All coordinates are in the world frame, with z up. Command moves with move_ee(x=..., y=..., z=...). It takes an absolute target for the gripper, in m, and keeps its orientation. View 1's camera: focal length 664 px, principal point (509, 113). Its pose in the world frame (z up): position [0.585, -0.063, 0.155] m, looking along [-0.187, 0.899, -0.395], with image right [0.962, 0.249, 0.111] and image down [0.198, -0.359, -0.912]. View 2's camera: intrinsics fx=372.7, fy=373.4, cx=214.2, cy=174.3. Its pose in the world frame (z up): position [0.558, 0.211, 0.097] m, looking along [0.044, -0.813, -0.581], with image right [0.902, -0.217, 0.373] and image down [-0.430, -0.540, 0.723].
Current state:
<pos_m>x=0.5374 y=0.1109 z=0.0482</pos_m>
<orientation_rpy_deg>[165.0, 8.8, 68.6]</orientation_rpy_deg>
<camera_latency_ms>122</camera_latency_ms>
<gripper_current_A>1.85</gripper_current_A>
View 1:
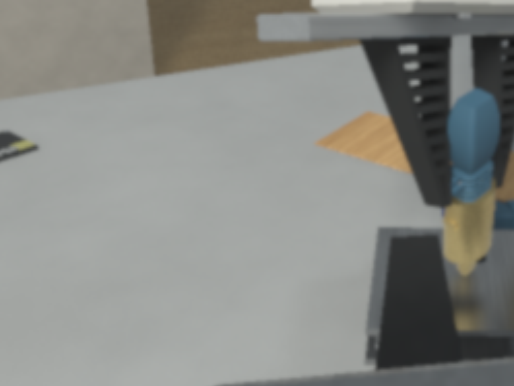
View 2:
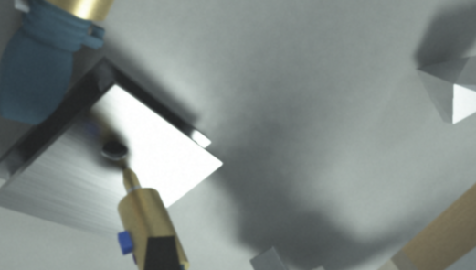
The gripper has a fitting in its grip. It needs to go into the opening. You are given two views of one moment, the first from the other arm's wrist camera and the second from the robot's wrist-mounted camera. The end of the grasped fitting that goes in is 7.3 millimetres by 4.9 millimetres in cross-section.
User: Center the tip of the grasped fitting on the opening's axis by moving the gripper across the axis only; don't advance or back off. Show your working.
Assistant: Now at x=0.5374 y=0.1109 z=0.0482
Move by x=0.0009 y=0.0106 z=0.0000
x: 0.5374 + 0.0009 = 0.5383
y: 0.1109 + 0.0106 = 0.1215
z: 0.0482 + 0.0000 = 0.0482
Answer: move_ee(x=0.5383, y=0.1215, z=0.0482)

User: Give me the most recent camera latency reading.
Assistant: 122 ms
